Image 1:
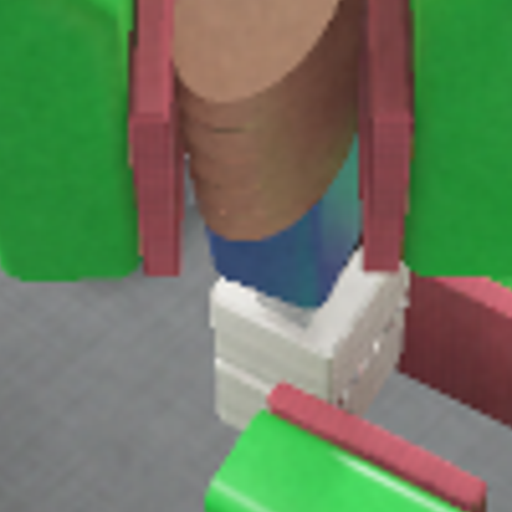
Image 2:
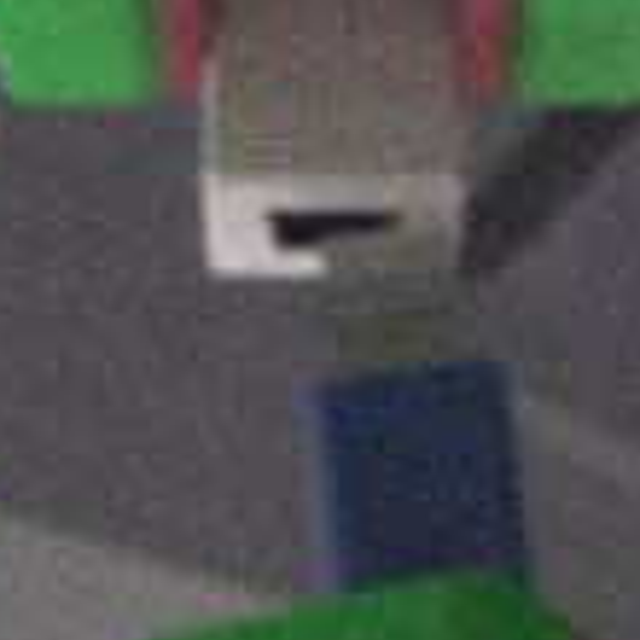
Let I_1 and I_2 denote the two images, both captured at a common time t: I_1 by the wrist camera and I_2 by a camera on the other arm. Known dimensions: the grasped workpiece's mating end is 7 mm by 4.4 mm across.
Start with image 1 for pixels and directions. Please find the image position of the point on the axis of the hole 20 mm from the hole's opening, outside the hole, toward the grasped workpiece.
(318, 120)
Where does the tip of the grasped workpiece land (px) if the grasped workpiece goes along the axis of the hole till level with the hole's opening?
(298, 290)
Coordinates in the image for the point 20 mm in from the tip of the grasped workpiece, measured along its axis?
(283, 166)
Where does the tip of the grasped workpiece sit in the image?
(298, 282)
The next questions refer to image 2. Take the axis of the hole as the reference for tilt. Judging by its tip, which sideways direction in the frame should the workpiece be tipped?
Right
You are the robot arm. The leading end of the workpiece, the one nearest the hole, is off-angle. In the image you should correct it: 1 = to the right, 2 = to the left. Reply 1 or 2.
1
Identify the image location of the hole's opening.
(333, 231)
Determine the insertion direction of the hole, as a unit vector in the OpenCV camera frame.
[0.00, -0.92, 0.39]
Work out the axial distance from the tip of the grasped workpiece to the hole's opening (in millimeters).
1.2
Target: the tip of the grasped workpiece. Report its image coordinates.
(388, 248)
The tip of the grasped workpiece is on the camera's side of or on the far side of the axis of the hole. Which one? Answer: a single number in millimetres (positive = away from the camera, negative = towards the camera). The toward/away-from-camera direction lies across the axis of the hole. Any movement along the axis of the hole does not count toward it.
-0.3
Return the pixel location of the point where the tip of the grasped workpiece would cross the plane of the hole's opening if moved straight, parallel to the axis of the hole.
(387, 228)
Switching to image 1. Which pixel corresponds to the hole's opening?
(313, 259)
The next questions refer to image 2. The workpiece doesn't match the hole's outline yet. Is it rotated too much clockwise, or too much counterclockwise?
It's rotated too much counterclockwise.
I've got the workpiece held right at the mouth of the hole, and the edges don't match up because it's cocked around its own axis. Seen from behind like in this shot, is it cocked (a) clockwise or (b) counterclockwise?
b
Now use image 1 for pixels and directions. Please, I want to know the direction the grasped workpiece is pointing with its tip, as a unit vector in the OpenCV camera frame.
[0.05, 0.24, 0.97]
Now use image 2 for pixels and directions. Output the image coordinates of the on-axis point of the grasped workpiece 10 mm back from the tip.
(410, 418)
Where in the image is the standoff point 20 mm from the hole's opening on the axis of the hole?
(333, 578)
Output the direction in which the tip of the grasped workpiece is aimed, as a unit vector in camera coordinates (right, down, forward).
[-0.10, -0.92, 0.38]
